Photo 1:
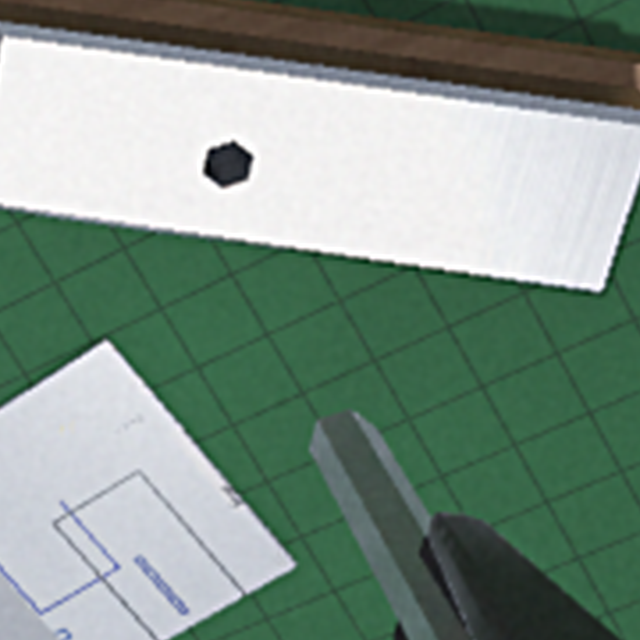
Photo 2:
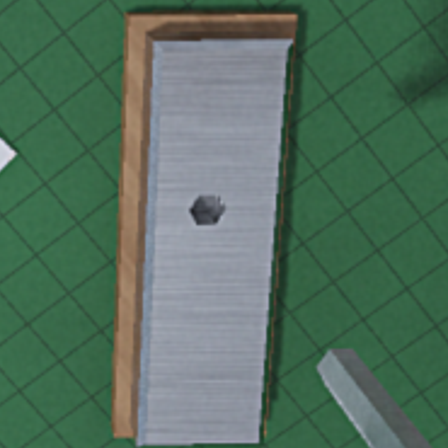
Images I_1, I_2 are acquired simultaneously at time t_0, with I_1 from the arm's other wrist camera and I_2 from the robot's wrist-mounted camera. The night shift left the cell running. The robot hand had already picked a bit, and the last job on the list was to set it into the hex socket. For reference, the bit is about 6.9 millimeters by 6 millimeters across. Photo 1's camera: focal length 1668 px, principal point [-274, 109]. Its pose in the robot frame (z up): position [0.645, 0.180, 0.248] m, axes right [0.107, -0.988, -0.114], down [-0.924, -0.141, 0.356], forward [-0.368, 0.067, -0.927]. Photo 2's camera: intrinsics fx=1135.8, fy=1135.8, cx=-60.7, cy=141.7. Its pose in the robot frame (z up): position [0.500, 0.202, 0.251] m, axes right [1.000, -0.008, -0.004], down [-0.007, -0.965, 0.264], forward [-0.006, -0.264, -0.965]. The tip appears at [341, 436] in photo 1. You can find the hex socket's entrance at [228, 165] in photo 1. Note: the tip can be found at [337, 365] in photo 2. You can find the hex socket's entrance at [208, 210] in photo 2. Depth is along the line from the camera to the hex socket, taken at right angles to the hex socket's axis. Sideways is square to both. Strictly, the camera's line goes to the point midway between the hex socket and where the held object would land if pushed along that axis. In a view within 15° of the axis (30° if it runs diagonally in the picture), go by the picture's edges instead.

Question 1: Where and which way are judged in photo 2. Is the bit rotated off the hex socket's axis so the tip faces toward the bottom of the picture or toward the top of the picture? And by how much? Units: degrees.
Up, 3°

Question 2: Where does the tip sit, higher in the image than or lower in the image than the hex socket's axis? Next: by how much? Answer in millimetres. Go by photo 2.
Higher, 1.6 mm

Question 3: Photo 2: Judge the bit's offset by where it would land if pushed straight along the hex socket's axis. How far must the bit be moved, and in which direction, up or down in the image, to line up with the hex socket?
1.6 mm down

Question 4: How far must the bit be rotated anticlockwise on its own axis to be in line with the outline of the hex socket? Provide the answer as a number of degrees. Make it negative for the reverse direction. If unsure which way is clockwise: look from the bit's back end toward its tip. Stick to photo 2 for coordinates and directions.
0

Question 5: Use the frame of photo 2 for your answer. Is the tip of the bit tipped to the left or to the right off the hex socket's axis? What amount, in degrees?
Left, 3°

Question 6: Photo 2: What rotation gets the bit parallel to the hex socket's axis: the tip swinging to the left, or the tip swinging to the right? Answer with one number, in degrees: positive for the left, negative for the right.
-3

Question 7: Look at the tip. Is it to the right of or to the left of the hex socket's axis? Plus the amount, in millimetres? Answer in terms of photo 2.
Right, 2.1 mm

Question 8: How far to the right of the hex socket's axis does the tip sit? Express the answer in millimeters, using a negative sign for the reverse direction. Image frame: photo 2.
+2.1
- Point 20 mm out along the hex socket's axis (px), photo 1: [252, 222]
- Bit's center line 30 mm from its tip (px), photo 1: [442, 614]
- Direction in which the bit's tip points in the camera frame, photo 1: [0.06, -0.32, 0.95]
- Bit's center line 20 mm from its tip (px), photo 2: [394, 439]
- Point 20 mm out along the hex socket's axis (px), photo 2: [230, 243]
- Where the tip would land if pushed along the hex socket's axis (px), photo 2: [218, 203]
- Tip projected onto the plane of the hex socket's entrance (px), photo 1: [220, 150]
